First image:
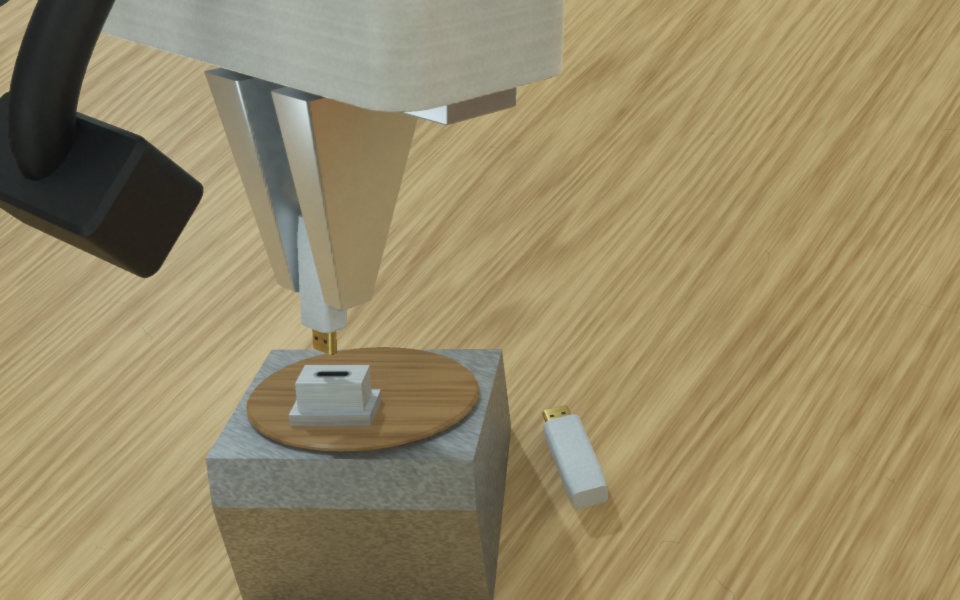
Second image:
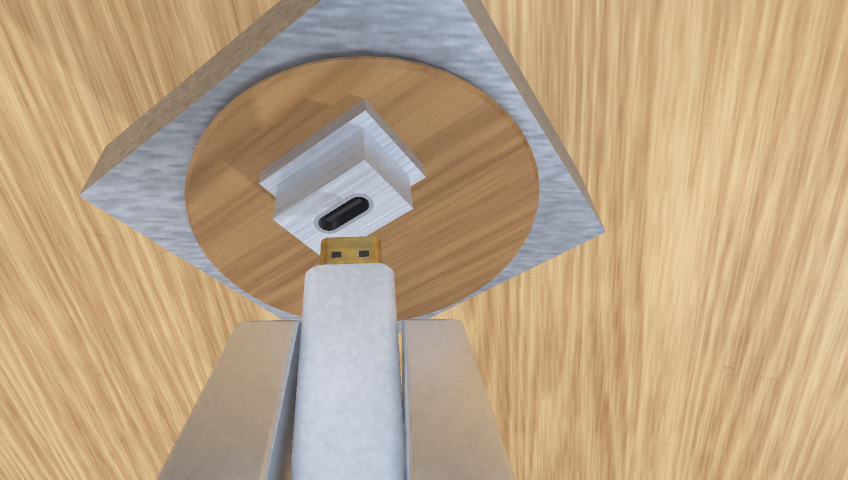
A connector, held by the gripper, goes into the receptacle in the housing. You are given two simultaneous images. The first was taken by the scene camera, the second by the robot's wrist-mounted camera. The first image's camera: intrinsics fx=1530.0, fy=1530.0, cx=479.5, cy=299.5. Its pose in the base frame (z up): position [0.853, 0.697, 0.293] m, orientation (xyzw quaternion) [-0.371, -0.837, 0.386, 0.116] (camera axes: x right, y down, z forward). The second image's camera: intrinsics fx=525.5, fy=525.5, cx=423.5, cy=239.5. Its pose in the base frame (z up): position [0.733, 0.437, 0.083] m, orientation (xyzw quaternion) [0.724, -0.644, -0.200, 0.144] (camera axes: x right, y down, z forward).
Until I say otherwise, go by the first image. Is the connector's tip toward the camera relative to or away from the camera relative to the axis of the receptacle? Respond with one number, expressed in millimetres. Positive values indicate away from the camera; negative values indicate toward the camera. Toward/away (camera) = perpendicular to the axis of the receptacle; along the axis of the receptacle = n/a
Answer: 0.3
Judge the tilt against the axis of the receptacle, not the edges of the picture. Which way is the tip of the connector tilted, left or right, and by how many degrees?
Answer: Left, 3.4 degrees
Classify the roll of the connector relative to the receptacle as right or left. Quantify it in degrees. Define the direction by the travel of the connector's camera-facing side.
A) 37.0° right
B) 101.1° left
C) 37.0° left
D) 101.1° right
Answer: C
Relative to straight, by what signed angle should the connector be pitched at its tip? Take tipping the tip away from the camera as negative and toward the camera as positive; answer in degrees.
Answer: -1.8°
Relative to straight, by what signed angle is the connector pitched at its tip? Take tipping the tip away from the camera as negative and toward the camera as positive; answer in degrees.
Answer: +1.8°
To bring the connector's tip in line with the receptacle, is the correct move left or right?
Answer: Right
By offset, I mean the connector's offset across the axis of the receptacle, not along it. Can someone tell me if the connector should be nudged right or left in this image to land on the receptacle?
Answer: It should be nudged right.
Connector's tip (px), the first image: [324, 350]
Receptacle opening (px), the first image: [332, 374]
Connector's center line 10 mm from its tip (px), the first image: [323, 314]
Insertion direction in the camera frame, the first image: [0.05, 0.93, 0.37]
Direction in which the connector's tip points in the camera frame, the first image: [0.00, 0.94, 0.33]
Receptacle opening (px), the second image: [343, 214]
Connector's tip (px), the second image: [350, 241]
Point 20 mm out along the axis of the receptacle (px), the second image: [343, 323]
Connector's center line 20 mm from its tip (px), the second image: [350, 373]
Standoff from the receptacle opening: 6.7 mm
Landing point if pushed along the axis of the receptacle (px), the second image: [350, 209]
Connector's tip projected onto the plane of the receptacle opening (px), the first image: [327, 374]
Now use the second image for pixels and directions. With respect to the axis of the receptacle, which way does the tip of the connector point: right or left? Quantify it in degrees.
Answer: 0.6° right
